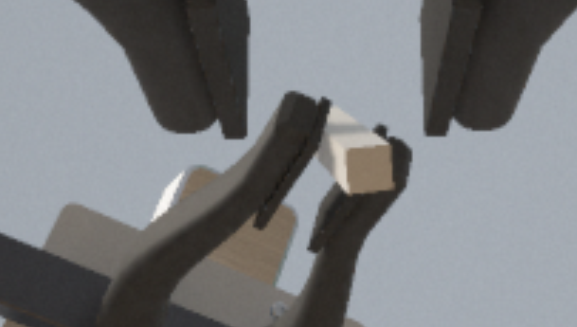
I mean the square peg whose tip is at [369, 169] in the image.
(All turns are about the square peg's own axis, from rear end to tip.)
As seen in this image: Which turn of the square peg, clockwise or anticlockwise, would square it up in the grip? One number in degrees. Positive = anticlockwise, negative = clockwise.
-31
